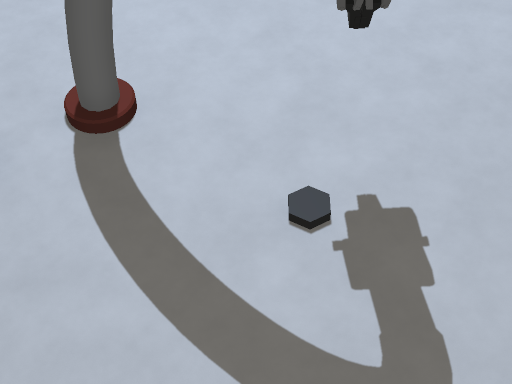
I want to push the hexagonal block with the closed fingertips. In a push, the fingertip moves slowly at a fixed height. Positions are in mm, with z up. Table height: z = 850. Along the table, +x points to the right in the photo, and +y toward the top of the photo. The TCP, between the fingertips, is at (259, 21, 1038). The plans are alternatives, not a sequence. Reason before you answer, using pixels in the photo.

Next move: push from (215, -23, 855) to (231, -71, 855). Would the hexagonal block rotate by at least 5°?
Center of mass: (309, 207)
Path: (311, 173) to (327, 204)
Looking along the push, its line passes 21 mm left of the center of mass.
Pushing on the left turns it clockwise.
Answer: Yes.

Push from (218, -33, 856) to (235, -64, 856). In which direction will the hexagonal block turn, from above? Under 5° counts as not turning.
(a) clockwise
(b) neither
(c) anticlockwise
Center of mass: (309, 207)
Path: (313, 179) to (330, 199)
Looking along the push, its line passes 27 mm left of the center of mass.
Pushing on the left turns it clockwise.
Answer: a

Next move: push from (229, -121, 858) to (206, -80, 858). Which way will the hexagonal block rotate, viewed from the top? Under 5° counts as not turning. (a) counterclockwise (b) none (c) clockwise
Center of mass: (309, 207)
Path: (328, 238) to (305, 210)
Looking along the push, its line passes 7 mm left of the center of mass.
Pushing on the left turns it clockwise.
Answer: c

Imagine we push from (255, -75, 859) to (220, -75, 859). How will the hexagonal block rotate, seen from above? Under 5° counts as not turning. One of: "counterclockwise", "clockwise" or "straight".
Center of mass: (309, 207)
Path: (349, 205) to (317, 205)
Looking along the push, its line passes 1 mm right of the center of mass.
That leaves almost no lever to turn it.
Answer: straight

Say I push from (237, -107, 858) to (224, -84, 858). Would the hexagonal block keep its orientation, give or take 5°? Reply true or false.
Center of mass: (309, 207)
Path: (335, 228) to (321, 212)
Looking along the push, its line passes 8 mm right of the center of mass.
Pushing on the right turns it counterclockwise.
Answer: false

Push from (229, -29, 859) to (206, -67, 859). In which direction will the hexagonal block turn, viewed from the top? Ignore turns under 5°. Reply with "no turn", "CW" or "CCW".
Center of mass: (309, 207)
Path: (322, 175) to (304, 200)
Looking along the push, its line passes 8 mm right of the center of mass.
Pushing on the right turns it counterclockwise.
Answer: CCW
